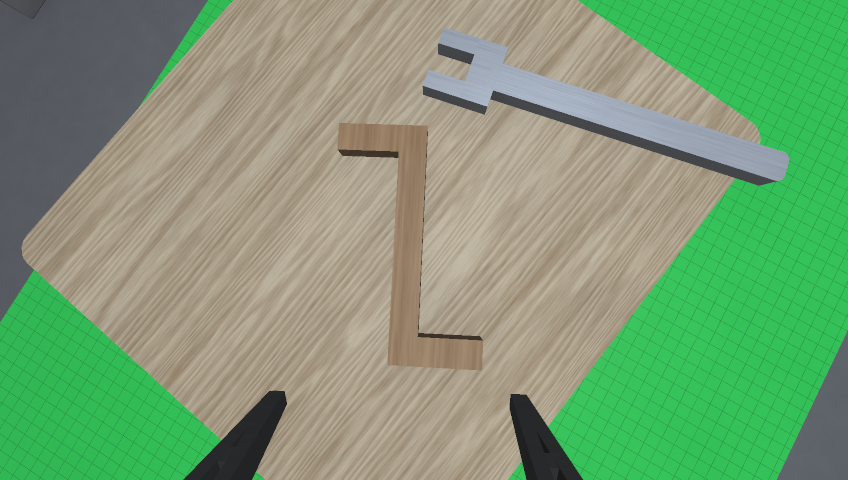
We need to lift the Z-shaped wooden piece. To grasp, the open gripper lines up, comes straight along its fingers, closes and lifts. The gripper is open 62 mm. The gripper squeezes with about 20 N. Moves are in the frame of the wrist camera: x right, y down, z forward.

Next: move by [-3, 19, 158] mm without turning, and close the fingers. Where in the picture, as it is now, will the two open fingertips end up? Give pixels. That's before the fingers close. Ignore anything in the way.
[369, 322] and [450, 323]

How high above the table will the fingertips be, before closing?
-21 mm

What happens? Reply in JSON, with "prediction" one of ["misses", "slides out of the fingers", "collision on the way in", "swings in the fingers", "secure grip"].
{"prediction": "collision on the way in"}

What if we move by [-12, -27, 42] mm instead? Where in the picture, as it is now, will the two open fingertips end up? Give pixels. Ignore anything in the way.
[301, 281] and [453, 281]

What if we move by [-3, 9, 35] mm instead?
[316, 376] and [477, 378]

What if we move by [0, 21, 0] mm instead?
[285, 472] and [509, 477]

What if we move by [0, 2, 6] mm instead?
[293, 396] and [504, 399]

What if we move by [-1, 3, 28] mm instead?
[315, 367] and [486, 369]

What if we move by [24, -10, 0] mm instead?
[371, 363] and [597, 365]
